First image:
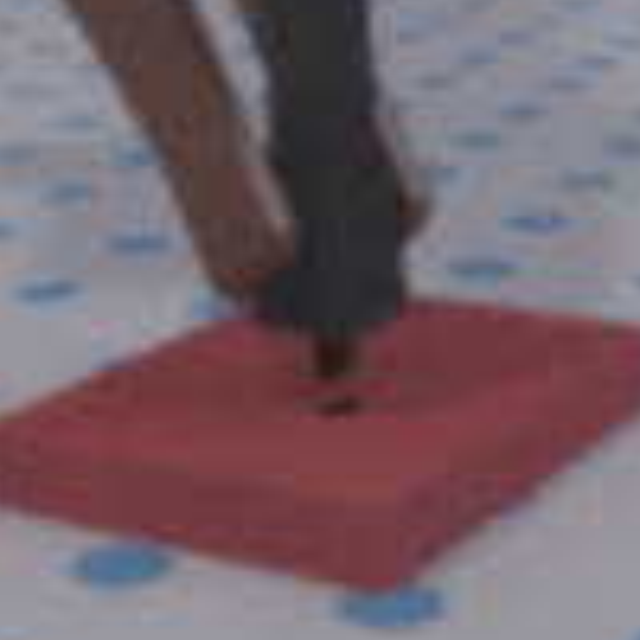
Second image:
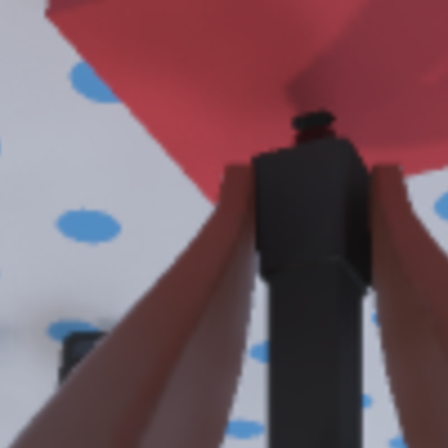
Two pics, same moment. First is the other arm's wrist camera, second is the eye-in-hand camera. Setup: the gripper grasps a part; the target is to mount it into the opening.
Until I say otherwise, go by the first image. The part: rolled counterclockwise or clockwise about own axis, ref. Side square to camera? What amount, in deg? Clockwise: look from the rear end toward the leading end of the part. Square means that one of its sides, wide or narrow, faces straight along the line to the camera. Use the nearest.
Can't tell exactly from this view: somewhere between 74° clockwise and 19° clockwise. A closer look or another angle would help.

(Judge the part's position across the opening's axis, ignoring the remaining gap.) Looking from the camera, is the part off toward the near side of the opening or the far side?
Far side

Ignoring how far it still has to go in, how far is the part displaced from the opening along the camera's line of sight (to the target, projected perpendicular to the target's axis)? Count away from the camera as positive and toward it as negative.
+1.3 mm

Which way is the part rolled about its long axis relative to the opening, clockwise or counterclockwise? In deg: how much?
Can't tell exactly from this view: somewhere between 23° clockwise and 10° counterclockwise. A closer look or another angle would help.

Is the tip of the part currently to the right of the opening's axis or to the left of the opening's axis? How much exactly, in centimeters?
left, 0.06 cm

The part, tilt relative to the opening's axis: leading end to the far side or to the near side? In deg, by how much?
0°

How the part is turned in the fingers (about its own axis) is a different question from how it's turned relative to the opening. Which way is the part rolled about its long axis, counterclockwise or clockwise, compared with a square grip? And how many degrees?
Unclear from this view: probably between 5° clockwise and 28° counterclockwise. A closer look or another angle would help.

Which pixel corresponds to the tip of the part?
(334, 373)

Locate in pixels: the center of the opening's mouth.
(342, 407)

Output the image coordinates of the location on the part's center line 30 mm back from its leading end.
(320, 91)

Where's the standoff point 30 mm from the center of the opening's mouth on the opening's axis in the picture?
(328, 124)

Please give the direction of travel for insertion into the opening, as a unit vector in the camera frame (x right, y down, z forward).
[0.05, 1.00, 0.05]

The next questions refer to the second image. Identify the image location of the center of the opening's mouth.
(312, 121)

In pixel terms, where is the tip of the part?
(314, 134)

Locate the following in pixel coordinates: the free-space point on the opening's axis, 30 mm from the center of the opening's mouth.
(312, 323)

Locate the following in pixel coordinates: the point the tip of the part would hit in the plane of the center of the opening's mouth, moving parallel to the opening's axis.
(314, 114)

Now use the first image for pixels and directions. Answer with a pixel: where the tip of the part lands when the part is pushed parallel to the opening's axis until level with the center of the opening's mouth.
(336, 403)
